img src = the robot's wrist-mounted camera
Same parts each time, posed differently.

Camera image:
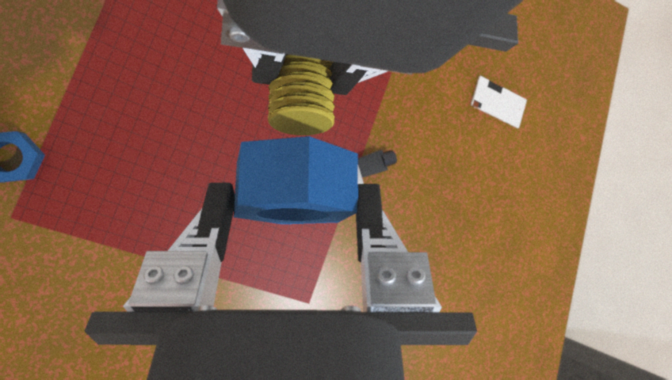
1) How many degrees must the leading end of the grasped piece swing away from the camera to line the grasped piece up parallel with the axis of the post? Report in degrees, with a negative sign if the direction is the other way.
0
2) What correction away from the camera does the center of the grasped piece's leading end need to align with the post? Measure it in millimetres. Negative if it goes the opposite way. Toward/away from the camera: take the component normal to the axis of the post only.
-2.4

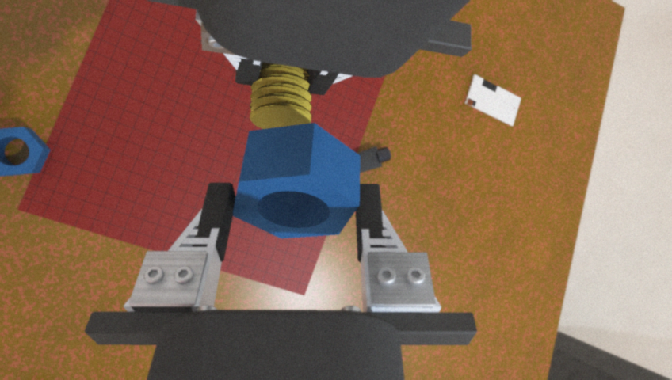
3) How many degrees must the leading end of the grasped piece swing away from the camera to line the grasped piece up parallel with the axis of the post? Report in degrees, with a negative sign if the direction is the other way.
-19
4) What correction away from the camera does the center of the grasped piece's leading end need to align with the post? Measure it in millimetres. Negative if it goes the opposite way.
6.4

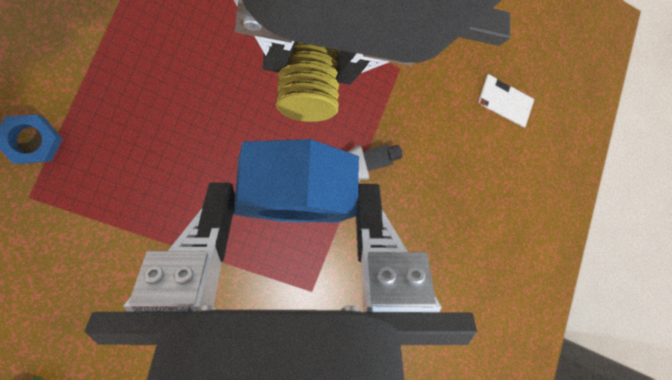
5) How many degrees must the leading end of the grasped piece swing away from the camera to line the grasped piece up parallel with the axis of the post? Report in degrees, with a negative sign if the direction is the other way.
2
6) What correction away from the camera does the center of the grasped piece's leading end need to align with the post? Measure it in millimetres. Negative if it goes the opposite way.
6.1

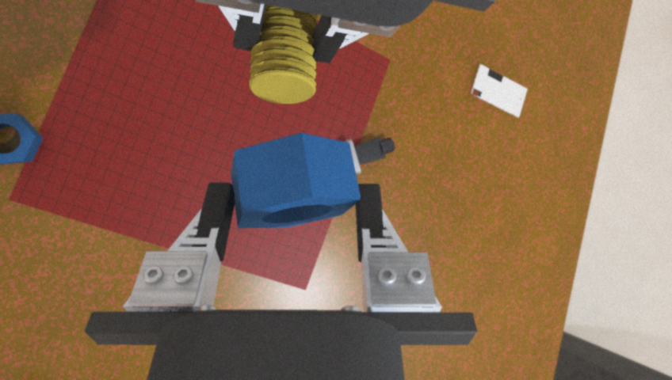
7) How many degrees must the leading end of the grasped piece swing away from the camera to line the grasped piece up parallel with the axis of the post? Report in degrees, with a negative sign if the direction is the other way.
-2
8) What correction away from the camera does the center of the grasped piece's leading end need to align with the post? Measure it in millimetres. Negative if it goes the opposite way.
-4.7

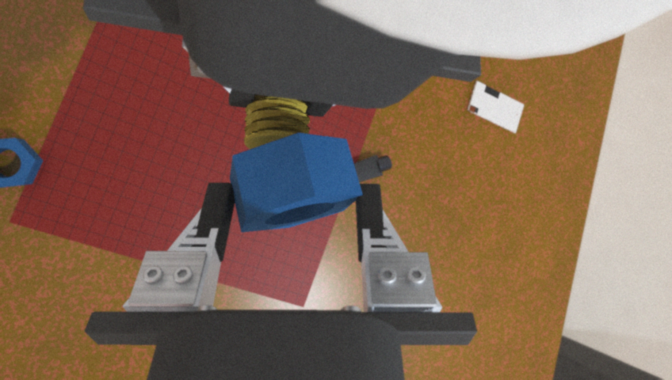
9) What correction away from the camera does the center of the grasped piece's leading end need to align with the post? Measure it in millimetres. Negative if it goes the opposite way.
3.8

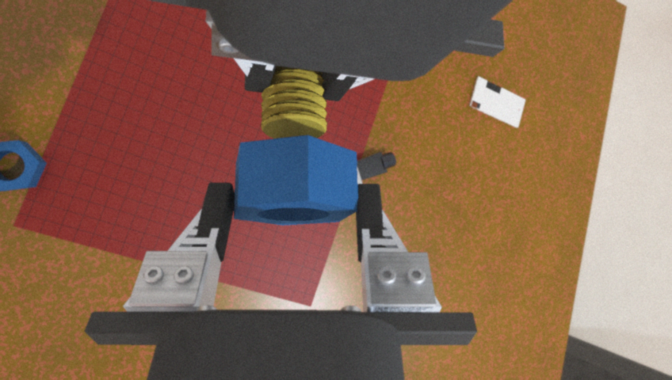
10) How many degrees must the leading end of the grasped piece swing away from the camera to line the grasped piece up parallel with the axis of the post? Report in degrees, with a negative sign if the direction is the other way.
0
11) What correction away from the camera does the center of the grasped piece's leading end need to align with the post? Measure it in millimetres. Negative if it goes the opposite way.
0.0

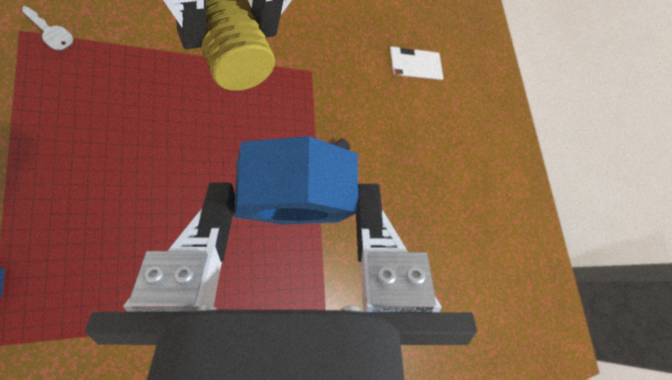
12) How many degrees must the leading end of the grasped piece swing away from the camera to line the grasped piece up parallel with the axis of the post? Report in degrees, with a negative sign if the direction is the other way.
5
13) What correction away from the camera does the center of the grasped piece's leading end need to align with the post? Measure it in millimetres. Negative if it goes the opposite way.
-6.6

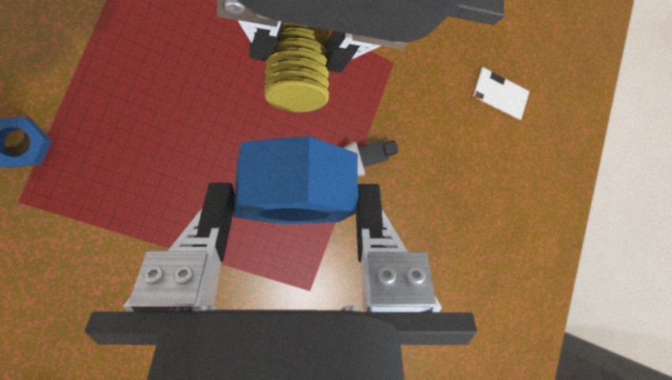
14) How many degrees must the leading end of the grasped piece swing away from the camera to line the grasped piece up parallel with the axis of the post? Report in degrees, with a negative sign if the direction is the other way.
0
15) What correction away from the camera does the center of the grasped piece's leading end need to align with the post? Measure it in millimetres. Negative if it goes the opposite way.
0.0
